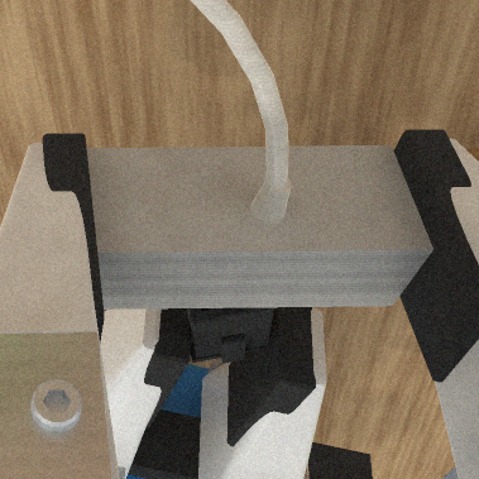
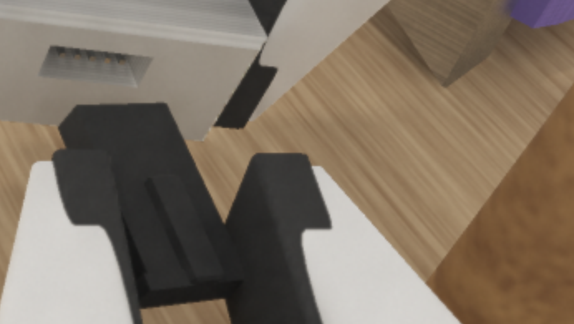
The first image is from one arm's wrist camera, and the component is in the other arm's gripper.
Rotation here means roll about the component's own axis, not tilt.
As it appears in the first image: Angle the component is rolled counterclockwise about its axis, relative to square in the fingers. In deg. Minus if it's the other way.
19

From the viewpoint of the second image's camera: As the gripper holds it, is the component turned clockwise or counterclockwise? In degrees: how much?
clockwise, 19°
